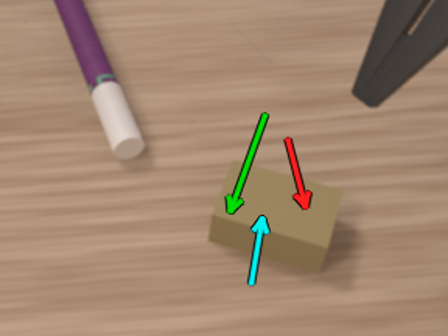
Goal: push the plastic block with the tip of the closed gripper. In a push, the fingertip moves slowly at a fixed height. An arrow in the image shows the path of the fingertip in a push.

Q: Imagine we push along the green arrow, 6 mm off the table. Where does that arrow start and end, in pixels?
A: From (265, 115) to (230, 211)

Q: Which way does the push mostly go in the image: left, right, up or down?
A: down

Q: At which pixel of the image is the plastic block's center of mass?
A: (275, 215)

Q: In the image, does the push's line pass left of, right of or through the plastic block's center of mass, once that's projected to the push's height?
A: Left of it

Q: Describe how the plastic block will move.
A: It slides, and turns counterclockwise by about 30° (seen from above).
